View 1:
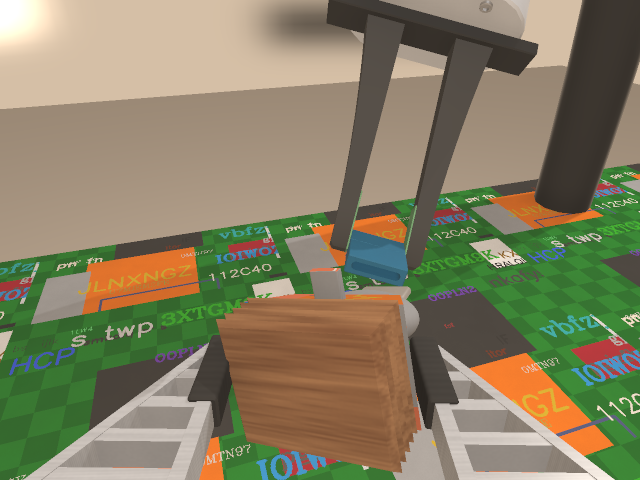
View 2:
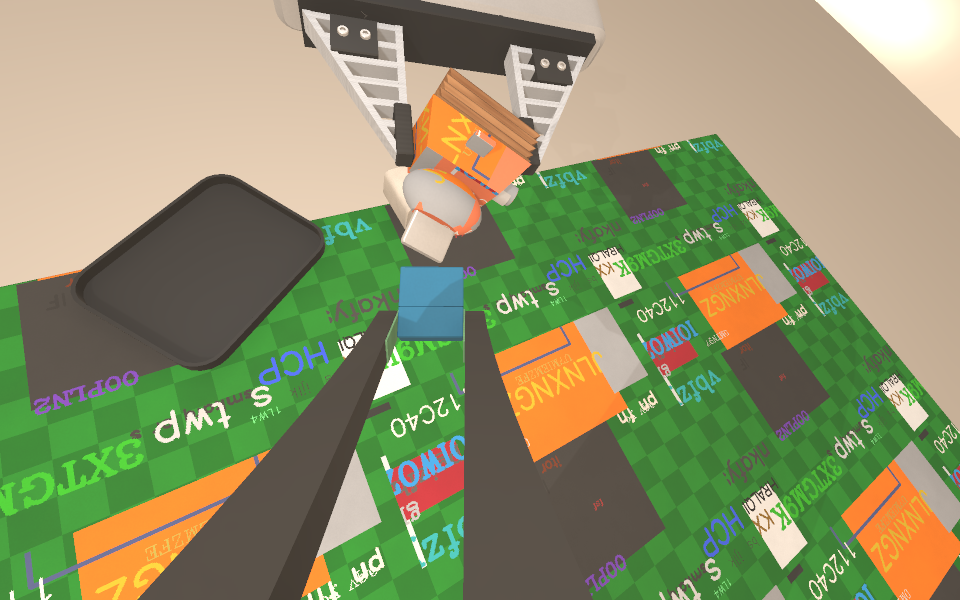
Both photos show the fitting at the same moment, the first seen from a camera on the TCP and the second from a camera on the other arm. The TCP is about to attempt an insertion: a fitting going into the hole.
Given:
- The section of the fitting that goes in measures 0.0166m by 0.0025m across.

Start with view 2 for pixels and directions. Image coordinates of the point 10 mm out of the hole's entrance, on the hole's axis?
(433, 243)
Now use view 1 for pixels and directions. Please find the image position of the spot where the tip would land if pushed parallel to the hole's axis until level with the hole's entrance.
(386, 279)
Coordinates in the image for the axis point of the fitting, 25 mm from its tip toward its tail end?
(359, 323)
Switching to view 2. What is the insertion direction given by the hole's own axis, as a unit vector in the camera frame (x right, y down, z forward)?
[0.01, 0.96, -0.28]
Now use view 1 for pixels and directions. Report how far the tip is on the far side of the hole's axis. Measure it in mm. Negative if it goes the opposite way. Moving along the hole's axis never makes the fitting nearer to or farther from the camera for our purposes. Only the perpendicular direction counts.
+3
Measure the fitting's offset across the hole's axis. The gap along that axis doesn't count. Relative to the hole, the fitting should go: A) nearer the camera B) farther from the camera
A
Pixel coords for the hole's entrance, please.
(375, 271)
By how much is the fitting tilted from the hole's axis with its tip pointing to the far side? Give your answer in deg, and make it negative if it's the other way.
+5.7
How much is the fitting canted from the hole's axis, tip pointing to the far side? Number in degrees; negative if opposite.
+5.7
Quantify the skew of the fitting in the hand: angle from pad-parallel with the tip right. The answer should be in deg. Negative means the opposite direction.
+25.7
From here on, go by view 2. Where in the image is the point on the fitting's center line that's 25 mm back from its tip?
(447, 194)
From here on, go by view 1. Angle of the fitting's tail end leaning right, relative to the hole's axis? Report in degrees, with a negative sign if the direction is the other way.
-19.5
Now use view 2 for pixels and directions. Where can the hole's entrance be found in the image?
(432, 269)
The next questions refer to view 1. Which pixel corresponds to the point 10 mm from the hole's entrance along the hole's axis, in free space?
(375, 285)
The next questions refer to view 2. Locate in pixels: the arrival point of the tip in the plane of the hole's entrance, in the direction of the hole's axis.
(420, 271)
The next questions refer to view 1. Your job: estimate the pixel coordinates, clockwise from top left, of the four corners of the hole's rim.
(353, 260), (401, 273), (398, 281), (350, 268)
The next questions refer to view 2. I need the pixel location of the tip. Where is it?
(421, 252)
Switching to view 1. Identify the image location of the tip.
(387, 289)
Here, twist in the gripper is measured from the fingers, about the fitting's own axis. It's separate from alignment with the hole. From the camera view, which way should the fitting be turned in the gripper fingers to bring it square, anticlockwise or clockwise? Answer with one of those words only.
clockwise
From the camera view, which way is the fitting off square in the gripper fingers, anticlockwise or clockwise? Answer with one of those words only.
anticlockwise
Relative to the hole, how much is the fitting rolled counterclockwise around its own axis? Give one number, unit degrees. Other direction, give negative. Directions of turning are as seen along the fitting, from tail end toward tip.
+26.6
